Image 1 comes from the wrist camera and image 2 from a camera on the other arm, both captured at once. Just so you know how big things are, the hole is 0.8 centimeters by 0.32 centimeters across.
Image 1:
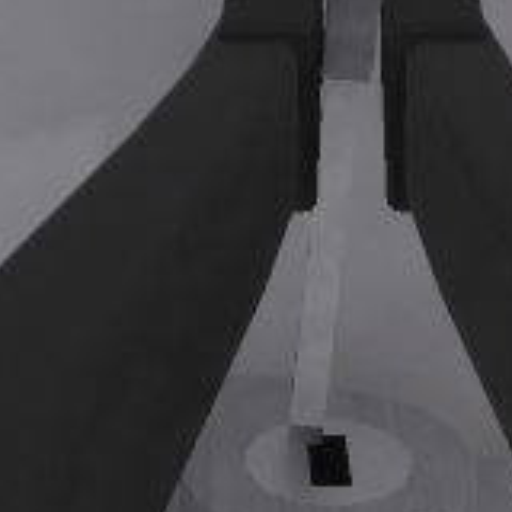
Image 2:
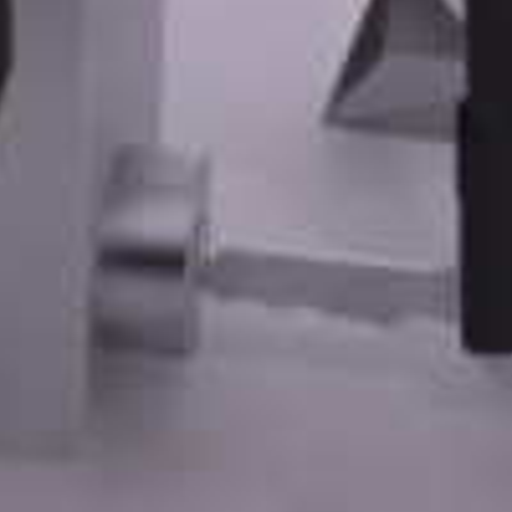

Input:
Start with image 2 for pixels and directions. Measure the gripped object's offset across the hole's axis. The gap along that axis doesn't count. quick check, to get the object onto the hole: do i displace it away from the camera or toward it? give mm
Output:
toward the camera, 2.9 mm
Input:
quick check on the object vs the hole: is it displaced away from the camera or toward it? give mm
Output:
away from the camera, 2.9 mm
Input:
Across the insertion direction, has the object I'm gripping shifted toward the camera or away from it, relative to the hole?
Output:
It has shifted away from the camera.
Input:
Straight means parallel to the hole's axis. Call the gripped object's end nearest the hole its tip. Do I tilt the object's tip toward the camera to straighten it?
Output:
Yes.
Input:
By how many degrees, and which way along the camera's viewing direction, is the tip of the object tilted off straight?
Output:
3° away from the camera
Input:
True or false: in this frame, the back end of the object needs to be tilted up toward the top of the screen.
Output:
True
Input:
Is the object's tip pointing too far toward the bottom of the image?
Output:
No
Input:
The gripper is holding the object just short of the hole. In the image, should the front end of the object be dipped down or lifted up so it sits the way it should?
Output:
down
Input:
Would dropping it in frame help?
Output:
No
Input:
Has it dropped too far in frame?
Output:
Yes
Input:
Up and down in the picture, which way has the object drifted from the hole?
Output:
Down
